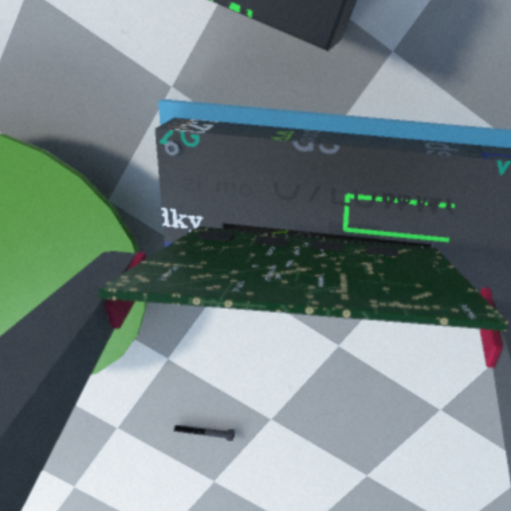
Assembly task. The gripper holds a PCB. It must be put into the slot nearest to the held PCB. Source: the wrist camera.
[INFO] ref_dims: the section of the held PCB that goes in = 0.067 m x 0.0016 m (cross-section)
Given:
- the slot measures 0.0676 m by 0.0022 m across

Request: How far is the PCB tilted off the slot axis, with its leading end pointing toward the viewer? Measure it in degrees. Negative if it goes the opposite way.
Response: -18.3
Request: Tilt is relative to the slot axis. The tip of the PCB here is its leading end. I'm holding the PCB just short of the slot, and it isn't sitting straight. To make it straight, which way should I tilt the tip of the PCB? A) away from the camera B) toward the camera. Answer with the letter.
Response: B
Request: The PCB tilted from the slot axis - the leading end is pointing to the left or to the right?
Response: Left
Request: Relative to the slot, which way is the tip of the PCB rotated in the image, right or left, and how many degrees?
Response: Left, 2.1 degrees
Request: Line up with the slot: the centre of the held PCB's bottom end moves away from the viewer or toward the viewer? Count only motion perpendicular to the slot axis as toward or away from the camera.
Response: Away
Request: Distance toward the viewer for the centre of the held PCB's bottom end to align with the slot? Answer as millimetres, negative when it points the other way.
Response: -8.3
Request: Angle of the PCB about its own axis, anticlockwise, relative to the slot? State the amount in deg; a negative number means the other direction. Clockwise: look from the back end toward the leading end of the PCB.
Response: -1.4
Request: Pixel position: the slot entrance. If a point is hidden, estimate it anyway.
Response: (326, 237)
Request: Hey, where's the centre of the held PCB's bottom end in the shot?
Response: (318, 239)
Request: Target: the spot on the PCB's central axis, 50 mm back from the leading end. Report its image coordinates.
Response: (309, 296)
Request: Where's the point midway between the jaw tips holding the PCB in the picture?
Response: (313, 279)
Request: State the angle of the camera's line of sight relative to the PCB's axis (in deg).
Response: 11.8 degrees
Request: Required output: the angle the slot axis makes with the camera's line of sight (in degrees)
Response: 29.4 degrees
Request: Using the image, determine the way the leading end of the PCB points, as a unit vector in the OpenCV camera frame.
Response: [-0.04, -0.08, 1.00]
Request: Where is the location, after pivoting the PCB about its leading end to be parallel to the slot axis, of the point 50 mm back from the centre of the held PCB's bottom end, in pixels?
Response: (277, 369)
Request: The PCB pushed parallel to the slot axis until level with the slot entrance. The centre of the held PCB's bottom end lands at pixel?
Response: (326, 213)
